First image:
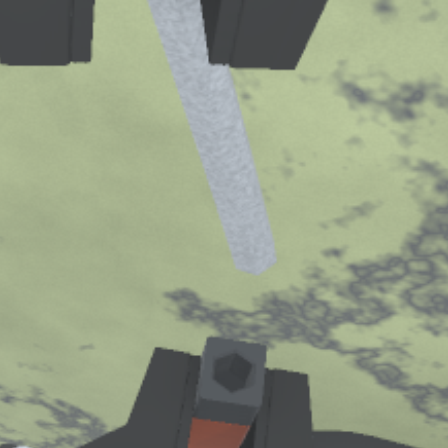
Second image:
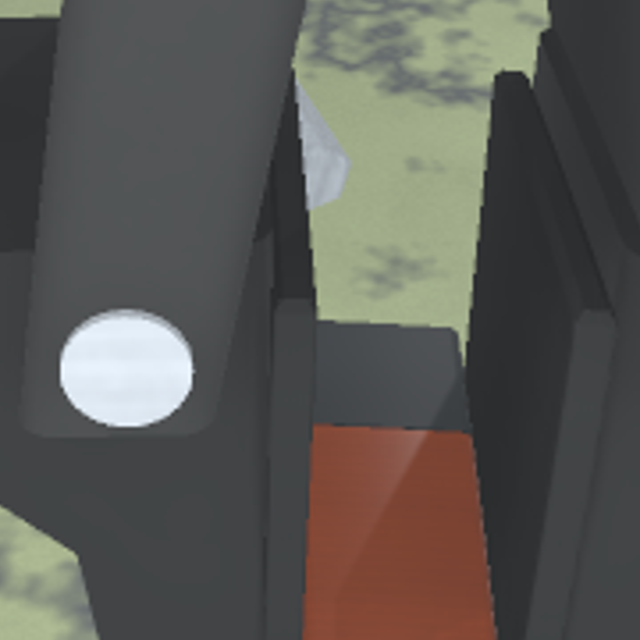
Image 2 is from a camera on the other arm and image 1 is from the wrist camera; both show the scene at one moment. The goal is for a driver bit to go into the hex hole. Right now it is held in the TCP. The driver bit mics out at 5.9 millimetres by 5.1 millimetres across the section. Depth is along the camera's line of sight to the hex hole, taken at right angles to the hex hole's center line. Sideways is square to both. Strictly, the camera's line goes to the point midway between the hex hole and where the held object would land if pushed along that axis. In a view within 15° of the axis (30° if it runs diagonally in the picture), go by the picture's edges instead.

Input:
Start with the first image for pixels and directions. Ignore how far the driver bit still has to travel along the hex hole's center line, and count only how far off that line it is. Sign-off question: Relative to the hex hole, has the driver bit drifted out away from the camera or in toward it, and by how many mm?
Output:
Out away from the camera, 3.6 mm

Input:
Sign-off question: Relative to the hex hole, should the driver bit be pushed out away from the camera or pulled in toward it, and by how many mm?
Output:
In toward the camera, 3.6 mm

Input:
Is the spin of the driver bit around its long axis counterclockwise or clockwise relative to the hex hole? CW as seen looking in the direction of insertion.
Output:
counterclockwise

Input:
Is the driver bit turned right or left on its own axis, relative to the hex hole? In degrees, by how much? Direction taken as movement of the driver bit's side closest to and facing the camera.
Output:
right, 10°

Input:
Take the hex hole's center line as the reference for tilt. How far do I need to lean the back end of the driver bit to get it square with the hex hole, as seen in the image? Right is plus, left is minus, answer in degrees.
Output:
17°
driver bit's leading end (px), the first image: (255, 256)
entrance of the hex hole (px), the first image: (234, 371)
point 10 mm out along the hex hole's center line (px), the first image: (245, 342)
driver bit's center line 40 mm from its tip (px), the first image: (191, 36)
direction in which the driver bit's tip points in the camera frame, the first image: [0.30, 0.53, 0.80]
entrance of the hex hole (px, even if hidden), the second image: (366, 391)
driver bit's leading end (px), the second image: (313, 182)
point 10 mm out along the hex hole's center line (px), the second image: (357, 279)
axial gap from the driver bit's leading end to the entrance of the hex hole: 25.6 mm
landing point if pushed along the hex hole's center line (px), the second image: (327, 442)
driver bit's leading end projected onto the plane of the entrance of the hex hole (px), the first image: (224, 343)
